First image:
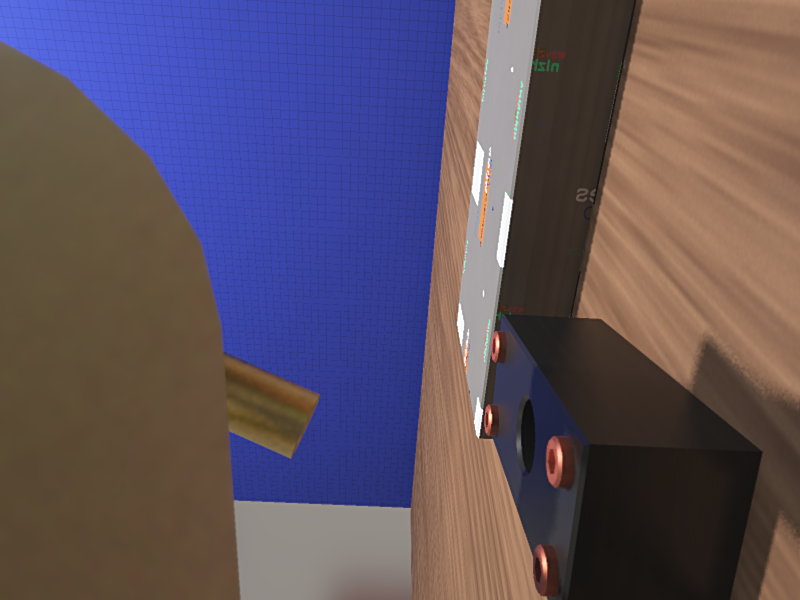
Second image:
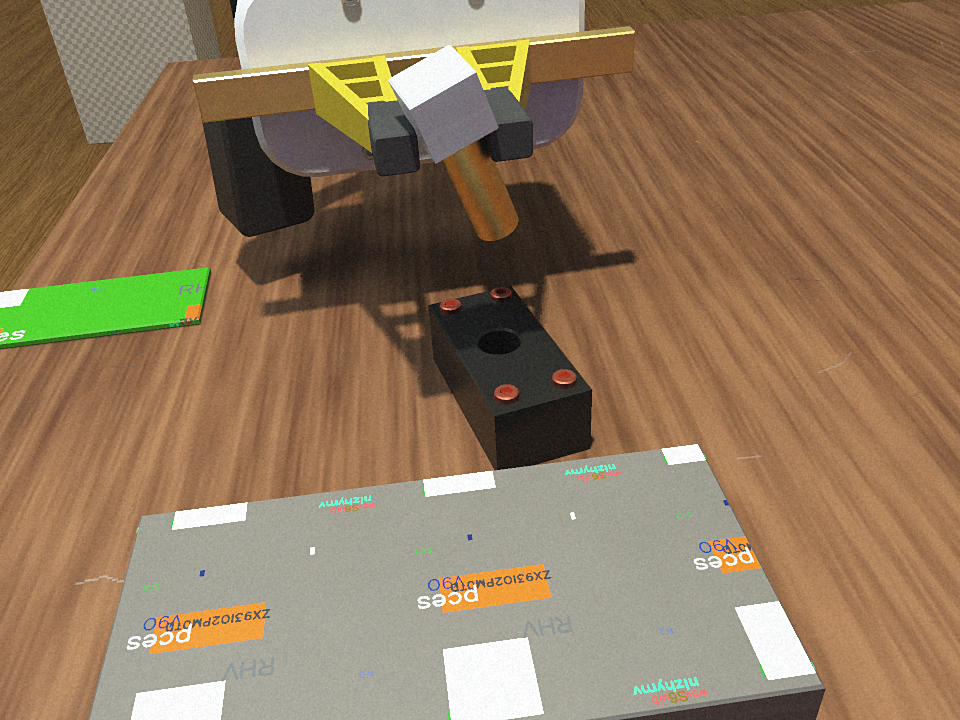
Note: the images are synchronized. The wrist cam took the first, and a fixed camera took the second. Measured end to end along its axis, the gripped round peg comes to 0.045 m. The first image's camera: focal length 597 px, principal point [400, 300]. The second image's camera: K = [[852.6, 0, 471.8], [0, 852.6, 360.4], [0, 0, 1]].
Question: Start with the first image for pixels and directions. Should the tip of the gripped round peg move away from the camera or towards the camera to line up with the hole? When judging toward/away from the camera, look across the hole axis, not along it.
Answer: towards
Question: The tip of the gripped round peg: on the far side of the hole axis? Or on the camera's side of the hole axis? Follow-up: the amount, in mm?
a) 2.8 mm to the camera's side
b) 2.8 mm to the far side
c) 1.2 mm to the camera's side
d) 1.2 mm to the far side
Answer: d
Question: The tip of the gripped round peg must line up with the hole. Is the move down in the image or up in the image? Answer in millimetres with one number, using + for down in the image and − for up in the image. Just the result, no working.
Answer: -0.1
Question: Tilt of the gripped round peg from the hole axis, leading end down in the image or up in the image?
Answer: down
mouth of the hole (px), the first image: [525, 435]
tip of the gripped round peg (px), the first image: [305, 426]
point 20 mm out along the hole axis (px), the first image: [405, 430]
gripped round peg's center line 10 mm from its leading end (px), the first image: [251, 401]
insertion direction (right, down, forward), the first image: [1.00, 0.05, 0.02]
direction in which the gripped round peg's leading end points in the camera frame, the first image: [0.91, 0.41, 0.01]
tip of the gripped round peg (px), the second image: [497, 225]
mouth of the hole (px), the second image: [499, 340]
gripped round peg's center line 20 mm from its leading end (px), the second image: [470, 164]
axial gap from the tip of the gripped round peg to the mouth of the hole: 36.7 mm
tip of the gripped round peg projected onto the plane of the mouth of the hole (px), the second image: [502, 342]
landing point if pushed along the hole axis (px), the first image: [523, 435]
